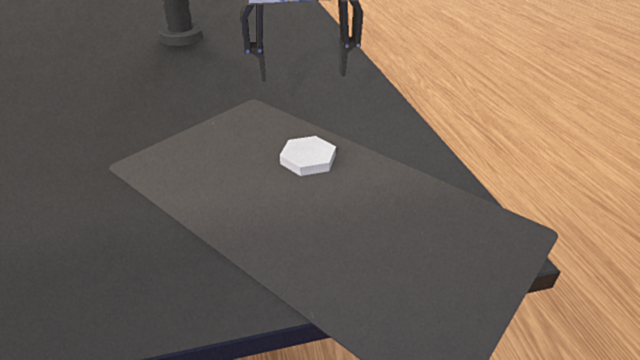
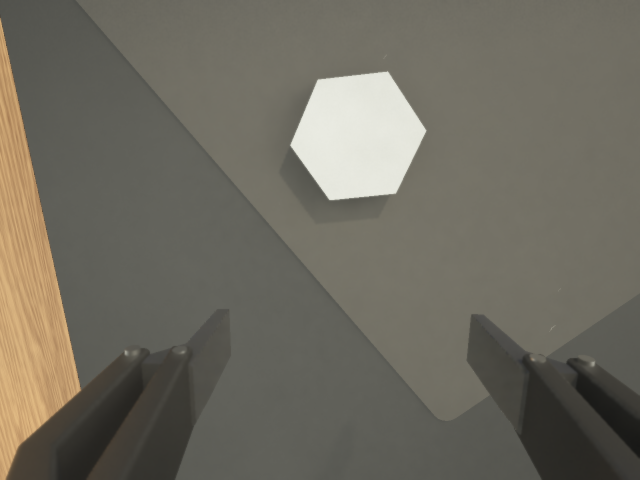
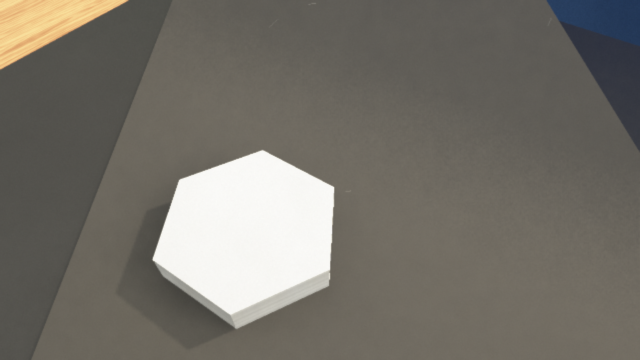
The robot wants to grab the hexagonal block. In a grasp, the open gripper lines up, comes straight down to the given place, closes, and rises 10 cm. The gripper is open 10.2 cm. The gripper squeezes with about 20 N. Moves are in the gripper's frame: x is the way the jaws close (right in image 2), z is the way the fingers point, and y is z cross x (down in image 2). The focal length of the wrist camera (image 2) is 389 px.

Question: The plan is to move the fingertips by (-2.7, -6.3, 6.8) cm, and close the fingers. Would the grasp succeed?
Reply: No.

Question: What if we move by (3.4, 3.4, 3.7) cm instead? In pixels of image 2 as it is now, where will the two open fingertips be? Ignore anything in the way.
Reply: (311, 364) and (502, 368)
